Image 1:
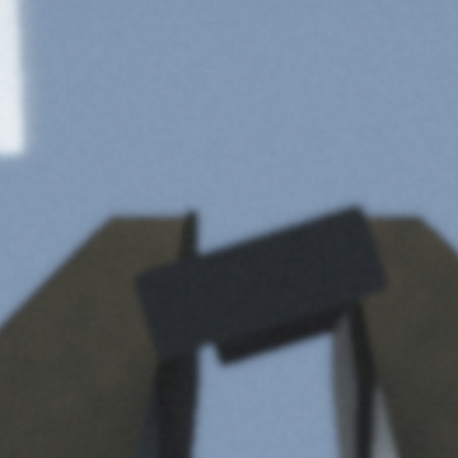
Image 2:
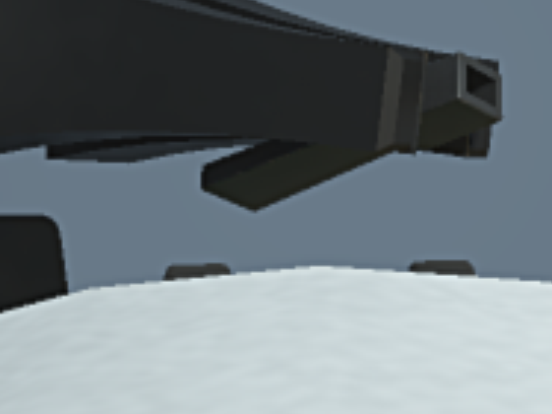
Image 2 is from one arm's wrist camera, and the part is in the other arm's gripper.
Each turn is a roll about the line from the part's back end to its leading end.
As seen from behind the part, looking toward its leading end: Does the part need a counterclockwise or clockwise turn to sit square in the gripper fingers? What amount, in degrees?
18° clockwise

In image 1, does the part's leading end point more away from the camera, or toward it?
away

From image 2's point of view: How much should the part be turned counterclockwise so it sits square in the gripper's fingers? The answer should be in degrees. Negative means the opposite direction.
18

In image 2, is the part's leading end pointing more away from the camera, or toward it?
toward

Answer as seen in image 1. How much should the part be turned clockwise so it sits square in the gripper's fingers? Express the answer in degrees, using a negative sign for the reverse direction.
18
